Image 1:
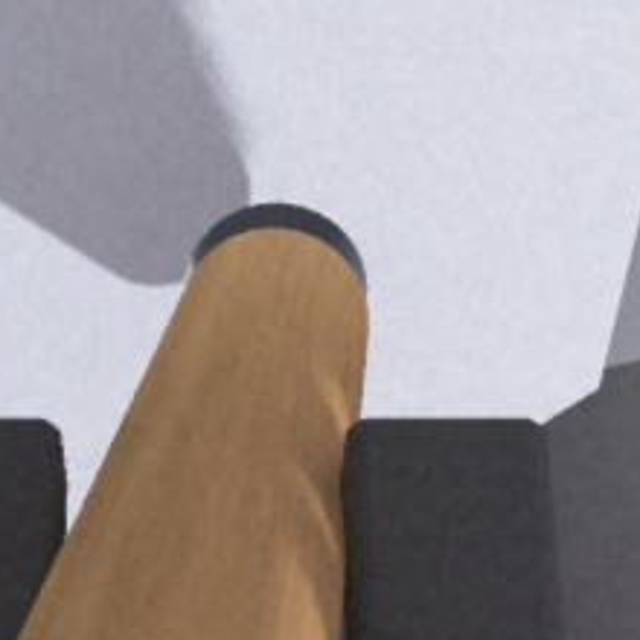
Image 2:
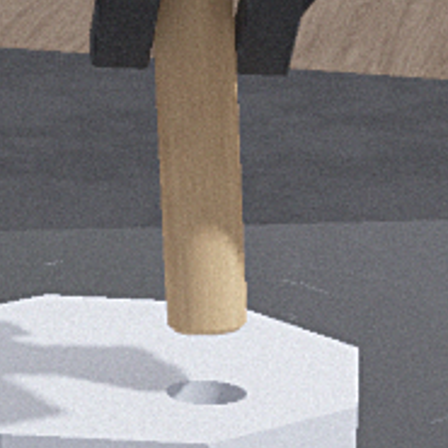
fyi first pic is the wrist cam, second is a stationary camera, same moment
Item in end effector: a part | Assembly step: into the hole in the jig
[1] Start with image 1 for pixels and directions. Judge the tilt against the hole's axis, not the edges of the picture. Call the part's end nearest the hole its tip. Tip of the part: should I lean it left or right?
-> Left.

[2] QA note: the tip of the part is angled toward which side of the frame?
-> Right

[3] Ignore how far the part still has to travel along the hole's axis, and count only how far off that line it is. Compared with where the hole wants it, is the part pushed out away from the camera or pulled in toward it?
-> Pulled in

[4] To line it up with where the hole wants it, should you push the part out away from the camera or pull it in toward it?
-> Push out

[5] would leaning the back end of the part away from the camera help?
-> yes

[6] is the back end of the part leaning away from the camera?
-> no
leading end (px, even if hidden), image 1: (275, 318)
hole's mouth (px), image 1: (275, 290)
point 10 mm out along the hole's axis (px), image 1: (275, 333)
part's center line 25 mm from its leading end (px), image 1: (247, 416)
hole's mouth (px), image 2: (206, 392)
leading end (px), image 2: (207, 328)
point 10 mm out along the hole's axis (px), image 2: (208, 337)
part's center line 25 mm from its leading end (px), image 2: (200, 187)
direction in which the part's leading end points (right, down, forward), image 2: [0.02, 0.96, 0.27]
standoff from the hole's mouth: 11.2 mm
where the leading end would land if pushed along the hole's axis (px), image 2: (205, 389)
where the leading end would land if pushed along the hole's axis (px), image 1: (275, 272)

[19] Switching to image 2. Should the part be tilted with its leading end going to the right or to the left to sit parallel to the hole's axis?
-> left
